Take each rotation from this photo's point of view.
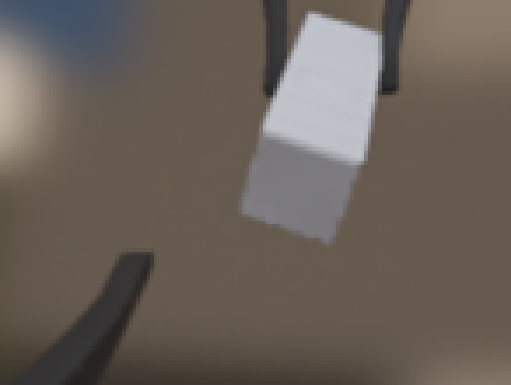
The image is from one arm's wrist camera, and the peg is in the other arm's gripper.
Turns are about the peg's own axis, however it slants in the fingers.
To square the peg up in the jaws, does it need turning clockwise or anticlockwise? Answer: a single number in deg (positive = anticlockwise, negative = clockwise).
22
